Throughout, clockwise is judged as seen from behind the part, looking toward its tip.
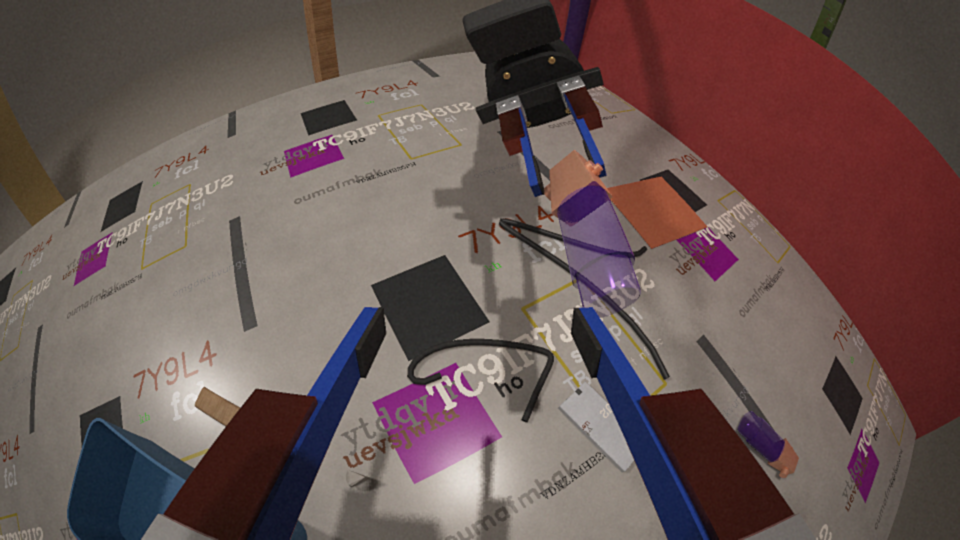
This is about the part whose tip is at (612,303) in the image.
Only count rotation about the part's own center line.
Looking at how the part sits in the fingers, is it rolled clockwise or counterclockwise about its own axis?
clockwise
